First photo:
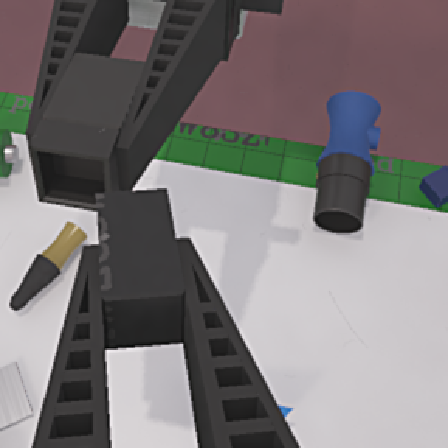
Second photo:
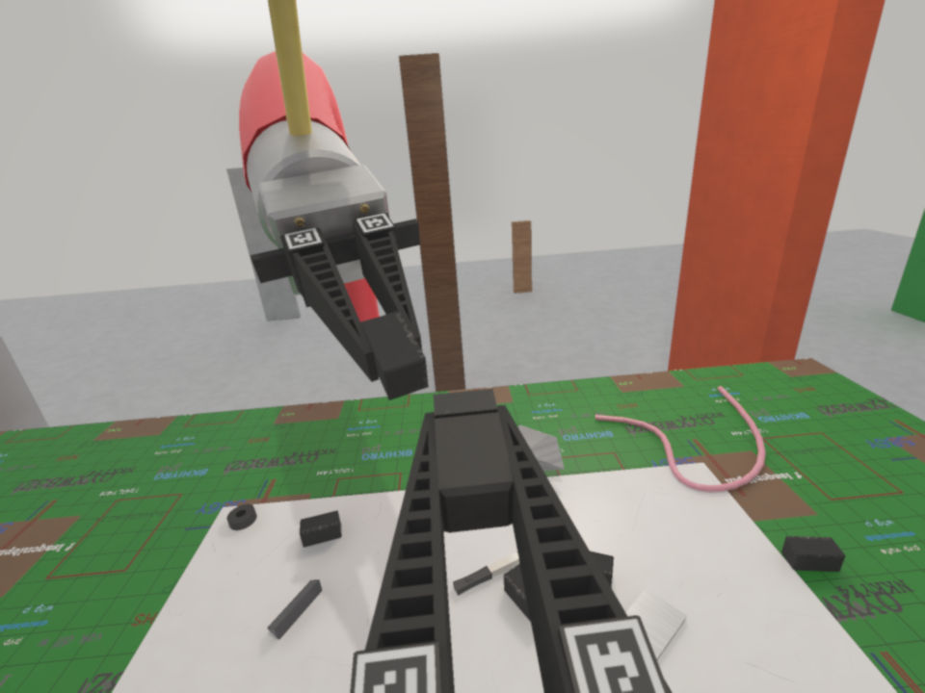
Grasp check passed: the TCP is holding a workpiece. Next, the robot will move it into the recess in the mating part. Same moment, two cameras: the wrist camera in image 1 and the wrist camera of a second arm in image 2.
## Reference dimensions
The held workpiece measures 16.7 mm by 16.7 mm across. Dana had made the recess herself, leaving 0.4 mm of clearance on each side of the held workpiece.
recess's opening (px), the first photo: (71, 181)
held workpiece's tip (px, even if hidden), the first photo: (132, 215)
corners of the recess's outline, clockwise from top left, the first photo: (35, 152), (101, 162), (106, 208), (44, 198)
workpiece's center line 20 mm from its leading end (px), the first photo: (139, 277)
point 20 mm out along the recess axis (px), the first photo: (46, 239)
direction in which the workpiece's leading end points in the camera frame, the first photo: [-0.10, -0.61, 0.79]
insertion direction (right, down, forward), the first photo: [0.23, -0.69, 0.68]
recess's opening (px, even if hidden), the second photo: (464, 413)
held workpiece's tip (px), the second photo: (407, 380)
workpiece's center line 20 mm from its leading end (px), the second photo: (391, 348)
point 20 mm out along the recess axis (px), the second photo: (459, 378)
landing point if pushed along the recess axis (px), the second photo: (407, 405)
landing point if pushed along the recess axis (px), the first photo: (145, 175)

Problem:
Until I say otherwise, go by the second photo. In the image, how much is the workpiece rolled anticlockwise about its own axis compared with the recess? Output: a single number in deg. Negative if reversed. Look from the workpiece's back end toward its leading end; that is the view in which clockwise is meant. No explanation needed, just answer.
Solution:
0

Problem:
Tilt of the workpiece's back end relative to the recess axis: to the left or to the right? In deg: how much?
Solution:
19° left

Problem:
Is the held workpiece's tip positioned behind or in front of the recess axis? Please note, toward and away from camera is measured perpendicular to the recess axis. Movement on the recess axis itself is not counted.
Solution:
in front

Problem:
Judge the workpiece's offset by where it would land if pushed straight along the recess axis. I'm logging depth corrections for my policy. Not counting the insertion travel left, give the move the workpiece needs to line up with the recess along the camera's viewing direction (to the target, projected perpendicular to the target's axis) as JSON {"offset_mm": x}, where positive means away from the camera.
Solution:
{"offset_mm": 6}

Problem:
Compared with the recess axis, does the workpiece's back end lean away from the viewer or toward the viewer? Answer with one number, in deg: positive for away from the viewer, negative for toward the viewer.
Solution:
-7

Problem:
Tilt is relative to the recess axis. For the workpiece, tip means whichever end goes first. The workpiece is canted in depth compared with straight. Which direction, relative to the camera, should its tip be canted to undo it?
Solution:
Toward the camera

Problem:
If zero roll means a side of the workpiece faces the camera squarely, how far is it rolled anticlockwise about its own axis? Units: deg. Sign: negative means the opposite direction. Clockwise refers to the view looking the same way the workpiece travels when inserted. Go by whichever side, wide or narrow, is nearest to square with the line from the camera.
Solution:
12
